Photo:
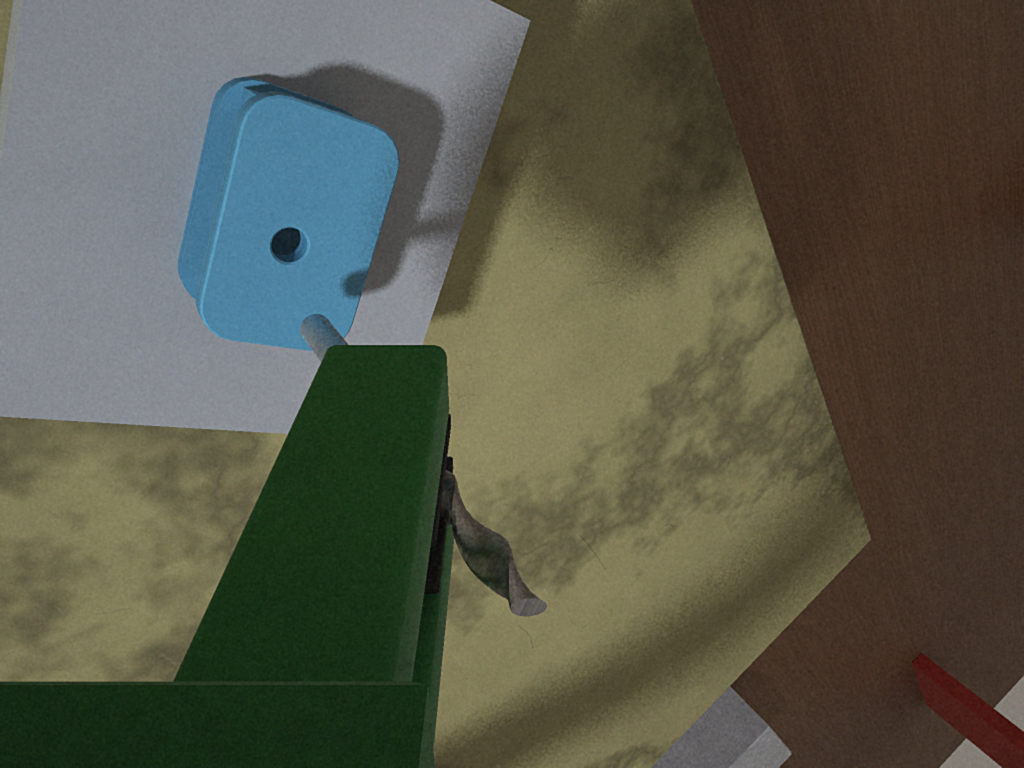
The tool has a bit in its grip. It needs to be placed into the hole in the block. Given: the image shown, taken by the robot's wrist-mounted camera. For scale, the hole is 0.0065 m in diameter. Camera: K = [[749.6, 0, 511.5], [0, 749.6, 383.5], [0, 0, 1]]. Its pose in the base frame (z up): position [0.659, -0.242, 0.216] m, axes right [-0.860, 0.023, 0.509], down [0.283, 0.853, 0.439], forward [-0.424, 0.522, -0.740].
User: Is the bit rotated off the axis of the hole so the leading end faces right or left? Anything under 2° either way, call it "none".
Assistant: none
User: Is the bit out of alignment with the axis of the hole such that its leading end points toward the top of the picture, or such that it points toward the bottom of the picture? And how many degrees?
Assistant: 1° up
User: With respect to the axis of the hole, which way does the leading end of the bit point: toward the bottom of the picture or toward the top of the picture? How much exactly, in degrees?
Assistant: 1° up
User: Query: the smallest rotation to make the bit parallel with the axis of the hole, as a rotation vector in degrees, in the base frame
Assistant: [1, 0, 0]
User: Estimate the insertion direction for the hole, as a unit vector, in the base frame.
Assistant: [0.00, 0.00, -1.00]
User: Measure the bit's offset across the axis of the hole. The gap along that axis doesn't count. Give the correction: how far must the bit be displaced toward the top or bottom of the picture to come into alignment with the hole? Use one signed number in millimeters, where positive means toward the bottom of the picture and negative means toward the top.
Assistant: -10.1 mm
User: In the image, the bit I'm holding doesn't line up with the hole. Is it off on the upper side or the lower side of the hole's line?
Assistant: lower
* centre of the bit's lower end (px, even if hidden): (314, 326)
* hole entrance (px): (290, 245)
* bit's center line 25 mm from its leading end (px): (366, 395)
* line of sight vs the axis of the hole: 23°
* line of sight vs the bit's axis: 30°
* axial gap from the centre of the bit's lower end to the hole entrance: 13.3 mm
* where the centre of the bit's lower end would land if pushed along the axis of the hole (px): (291, 299)
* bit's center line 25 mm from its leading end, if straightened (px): (367, 391)
